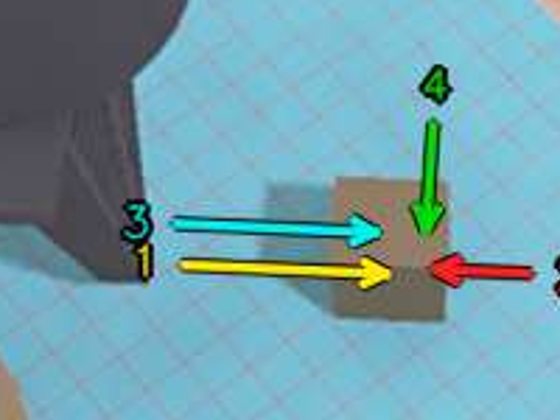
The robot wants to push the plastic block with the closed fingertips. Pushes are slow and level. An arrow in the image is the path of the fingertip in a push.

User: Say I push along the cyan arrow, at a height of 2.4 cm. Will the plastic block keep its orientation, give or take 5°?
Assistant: Yes
